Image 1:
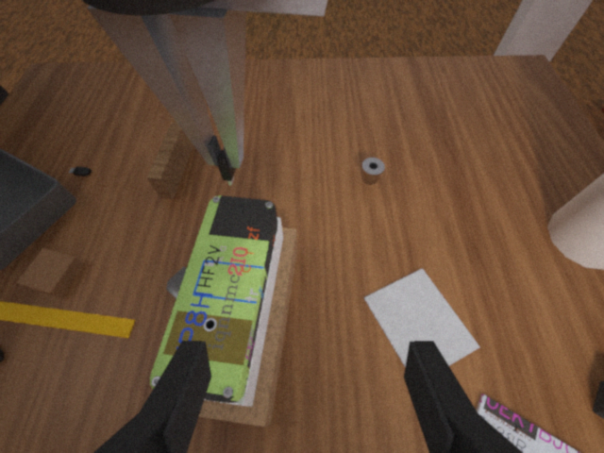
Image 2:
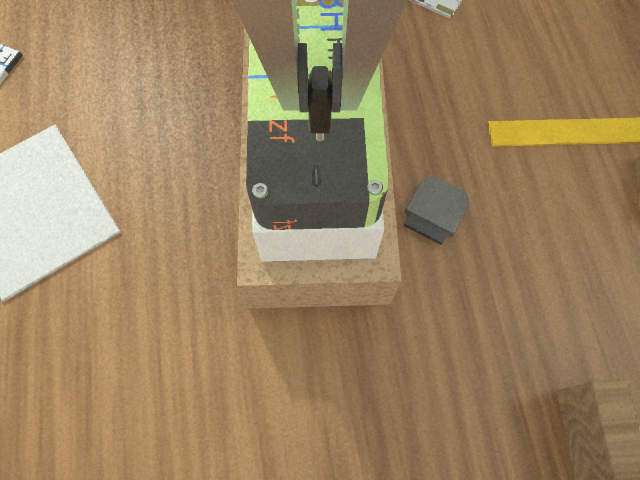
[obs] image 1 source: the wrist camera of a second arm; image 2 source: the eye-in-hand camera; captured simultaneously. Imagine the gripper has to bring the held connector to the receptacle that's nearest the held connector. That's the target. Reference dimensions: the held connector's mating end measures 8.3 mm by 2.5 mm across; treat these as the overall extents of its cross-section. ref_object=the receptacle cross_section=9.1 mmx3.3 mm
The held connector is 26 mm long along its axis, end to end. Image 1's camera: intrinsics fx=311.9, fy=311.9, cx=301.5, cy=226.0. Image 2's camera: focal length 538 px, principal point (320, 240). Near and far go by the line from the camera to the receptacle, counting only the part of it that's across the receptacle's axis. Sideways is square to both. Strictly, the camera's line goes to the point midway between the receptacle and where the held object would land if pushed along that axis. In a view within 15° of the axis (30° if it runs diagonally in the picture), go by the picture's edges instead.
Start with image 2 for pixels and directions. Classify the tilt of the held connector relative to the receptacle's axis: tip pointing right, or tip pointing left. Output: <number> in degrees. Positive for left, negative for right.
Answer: 0.0

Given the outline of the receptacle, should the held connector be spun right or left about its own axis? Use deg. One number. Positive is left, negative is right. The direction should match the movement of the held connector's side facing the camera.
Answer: -1.7

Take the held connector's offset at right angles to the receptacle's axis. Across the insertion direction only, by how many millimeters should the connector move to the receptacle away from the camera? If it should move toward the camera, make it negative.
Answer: +1.5 mm

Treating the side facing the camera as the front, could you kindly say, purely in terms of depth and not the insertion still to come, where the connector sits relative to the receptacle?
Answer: In front of it

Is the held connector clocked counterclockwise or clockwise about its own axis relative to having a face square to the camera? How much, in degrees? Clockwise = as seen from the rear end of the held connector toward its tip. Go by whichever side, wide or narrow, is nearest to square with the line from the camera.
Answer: 0.0°

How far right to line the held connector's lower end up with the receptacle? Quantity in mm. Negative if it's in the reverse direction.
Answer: -1.4

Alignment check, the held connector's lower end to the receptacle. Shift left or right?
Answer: Left
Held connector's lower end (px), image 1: (231, 180)
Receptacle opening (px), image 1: (241, 209)
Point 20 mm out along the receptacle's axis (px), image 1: (236, 194)
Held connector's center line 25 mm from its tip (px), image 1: (223, 155)
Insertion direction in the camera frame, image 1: [0.01, 0.51, 0.86]
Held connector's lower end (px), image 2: (319, 130)
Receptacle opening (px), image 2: (316, 175)
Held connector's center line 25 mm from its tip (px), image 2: (319, 80)
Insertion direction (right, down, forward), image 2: [0.00, 0.36, 0.93]
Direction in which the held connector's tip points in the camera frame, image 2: [0.00, 0.36, 0.93]
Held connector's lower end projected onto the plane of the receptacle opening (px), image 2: (319, 179)
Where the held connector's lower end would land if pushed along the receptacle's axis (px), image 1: (240, 207)

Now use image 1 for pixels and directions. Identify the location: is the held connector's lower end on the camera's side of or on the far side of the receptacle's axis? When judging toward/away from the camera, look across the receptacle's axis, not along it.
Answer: Far side

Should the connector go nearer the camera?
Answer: Yes

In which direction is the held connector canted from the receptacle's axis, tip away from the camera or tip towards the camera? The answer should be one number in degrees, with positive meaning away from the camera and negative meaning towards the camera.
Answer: 0.0
